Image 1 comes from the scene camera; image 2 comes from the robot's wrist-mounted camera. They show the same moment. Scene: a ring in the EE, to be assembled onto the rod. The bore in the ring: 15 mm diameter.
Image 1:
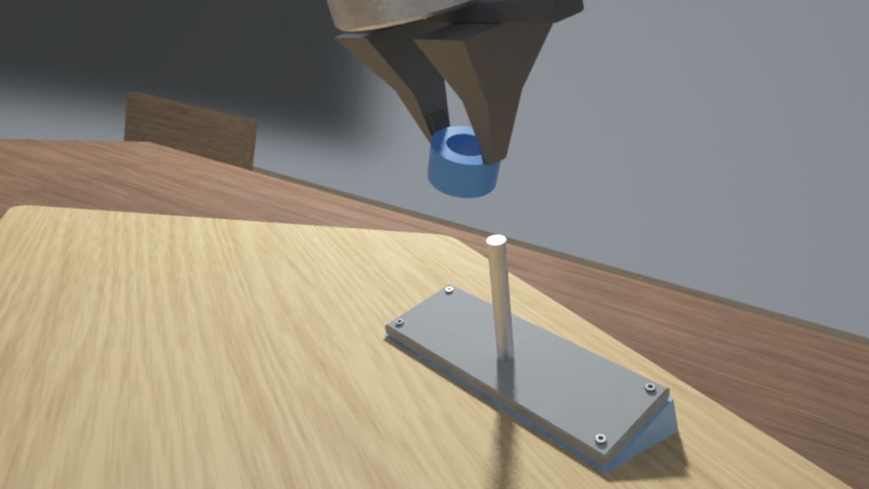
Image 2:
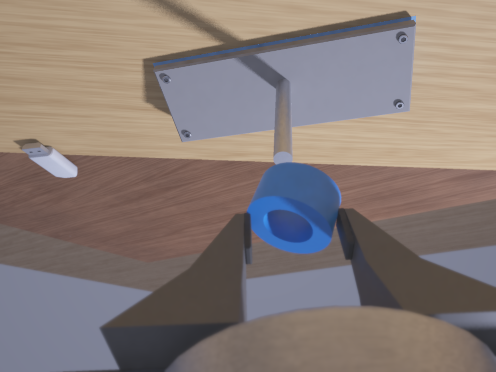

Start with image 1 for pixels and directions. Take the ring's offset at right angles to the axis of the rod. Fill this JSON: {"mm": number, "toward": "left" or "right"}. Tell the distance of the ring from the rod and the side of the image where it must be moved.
{"mm": 10.7, "toward": "right"}

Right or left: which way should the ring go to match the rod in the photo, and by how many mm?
Right, 10.7 mm

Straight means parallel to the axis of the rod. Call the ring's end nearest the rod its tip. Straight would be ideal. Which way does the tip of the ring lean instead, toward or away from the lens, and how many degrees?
Away from the lens, 10°

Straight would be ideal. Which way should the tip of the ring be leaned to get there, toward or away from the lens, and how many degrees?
Toward the lens, 10°

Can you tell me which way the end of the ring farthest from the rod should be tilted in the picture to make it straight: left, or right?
Left

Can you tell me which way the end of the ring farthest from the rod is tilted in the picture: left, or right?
Right

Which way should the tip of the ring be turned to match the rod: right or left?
Right

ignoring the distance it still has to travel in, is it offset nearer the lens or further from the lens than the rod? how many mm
nearer the lens, 0.9 mm

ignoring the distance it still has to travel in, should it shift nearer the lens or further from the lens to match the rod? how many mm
further from the lens, 0.9 mm
